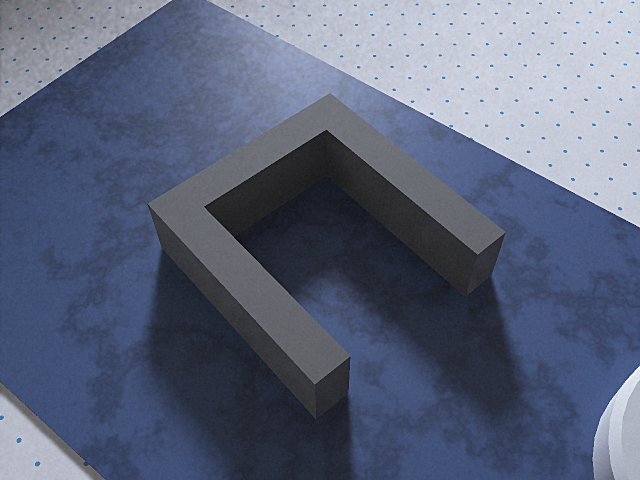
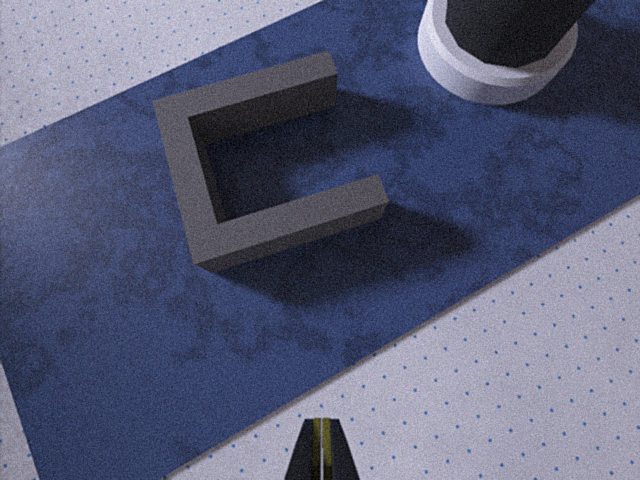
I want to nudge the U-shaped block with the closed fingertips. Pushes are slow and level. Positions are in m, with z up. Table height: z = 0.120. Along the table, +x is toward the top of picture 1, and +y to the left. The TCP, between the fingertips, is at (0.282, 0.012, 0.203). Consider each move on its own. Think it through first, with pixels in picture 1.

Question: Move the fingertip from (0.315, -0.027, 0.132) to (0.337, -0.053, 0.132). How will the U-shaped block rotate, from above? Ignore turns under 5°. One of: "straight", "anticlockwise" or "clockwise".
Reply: Center of mass: (307, 225)
Path: (170, 325) to (243, 274)
Looking along the push, its line passes 0.001 m right of the center of mass.
That leaves almost no lever to turn it.
Answer: straight

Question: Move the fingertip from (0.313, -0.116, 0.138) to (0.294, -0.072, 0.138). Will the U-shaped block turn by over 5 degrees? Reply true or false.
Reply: Center of mass: (307, 225)
Path: (416, 321) to (292, 372)
Looking along the push, its line passes 0.057 m left of the center of mass.
Pushing on the left turns it clockwise.
Answer: true

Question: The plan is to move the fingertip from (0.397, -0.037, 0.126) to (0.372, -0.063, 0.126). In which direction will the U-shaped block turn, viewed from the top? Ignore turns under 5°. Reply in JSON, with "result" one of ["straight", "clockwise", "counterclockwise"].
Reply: Center of mass: (307, 225)
Path: (218, 166) to (276, 211)
The line of the push goes through the center of mass.
That leaves almost no lever to turn it.
Answer: {"result": "straight"}
